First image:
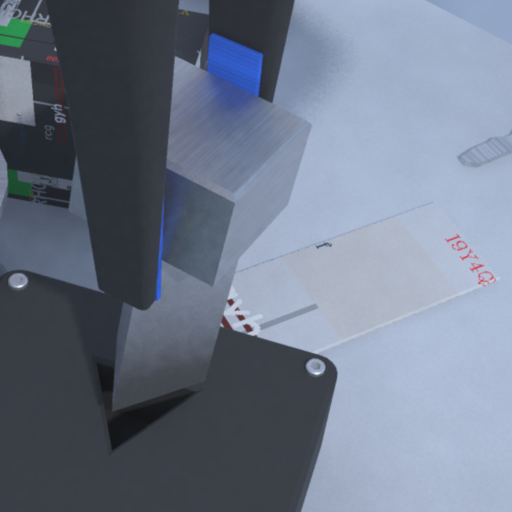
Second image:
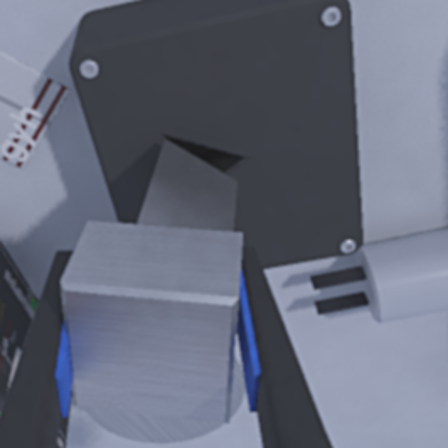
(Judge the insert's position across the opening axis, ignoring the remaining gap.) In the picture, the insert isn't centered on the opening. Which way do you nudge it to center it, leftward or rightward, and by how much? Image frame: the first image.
Leftward, 1.9 mm
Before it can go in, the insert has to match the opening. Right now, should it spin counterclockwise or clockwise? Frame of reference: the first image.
counterclockwise
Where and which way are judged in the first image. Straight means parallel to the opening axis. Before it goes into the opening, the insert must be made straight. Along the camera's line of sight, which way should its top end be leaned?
Toward the camera
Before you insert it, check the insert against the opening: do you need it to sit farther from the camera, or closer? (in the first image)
Closer
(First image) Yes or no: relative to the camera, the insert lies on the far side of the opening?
Yes
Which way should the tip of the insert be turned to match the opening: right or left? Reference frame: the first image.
Right
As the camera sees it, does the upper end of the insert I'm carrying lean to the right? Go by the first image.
Yes
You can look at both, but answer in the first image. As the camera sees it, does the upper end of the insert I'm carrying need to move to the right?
No
